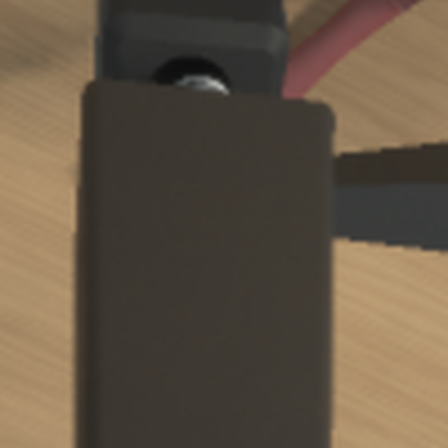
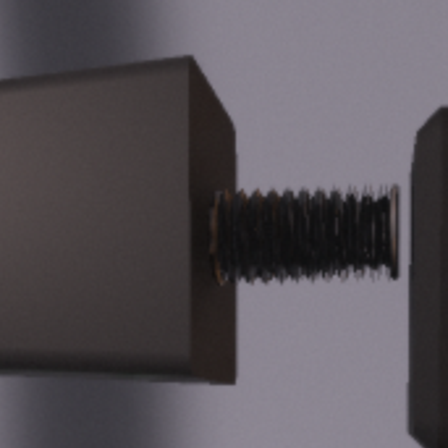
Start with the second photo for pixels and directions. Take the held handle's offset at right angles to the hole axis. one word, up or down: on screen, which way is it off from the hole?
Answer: down

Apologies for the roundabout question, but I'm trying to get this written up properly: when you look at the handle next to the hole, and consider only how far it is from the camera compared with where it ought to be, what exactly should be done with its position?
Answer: Move it farther from the camera

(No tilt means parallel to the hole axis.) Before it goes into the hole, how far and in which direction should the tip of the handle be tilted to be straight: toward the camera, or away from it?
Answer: 2° away from the camera

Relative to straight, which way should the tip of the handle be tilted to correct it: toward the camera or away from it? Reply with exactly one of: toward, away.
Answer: away
